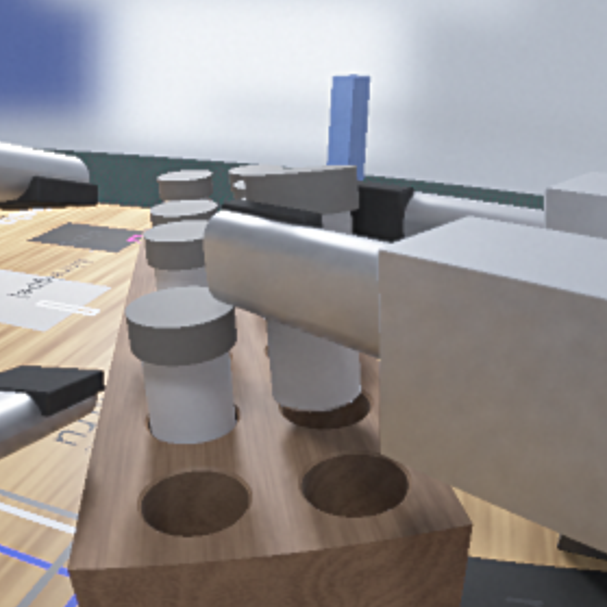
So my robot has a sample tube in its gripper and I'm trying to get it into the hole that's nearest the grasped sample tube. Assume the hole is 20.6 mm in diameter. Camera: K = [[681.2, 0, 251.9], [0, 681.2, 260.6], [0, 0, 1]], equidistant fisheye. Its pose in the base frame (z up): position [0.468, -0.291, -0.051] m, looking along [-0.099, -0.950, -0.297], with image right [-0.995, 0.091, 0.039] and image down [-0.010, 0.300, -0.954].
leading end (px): (316, 396)
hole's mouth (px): (326, 404)
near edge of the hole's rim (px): (326, 427)
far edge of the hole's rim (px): (325, 382)
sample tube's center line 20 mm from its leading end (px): (310, 307)
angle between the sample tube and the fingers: 96 deg
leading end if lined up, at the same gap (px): (325, 383)
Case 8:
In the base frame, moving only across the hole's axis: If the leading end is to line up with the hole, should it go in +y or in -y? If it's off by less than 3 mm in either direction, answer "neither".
-y
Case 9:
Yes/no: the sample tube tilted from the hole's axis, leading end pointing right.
yes
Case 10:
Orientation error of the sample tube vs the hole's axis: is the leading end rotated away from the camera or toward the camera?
toward
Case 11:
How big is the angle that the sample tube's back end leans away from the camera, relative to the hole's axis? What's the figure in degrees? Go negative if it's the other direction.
8
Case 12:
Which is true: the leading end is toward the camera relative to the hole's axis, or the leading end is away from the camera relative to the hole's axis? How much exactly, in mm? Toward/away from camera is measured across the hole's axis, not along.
toward, 5.7 mm
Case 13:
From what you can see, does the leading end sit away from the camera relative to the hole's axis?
no
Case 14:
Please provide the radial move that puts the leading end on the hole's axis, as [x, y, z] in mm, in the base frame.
[-2.9, -5.3, 0.3]
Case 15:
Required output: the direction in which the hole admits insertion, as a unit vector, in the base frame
[-0.10, 0.00, -0.99]
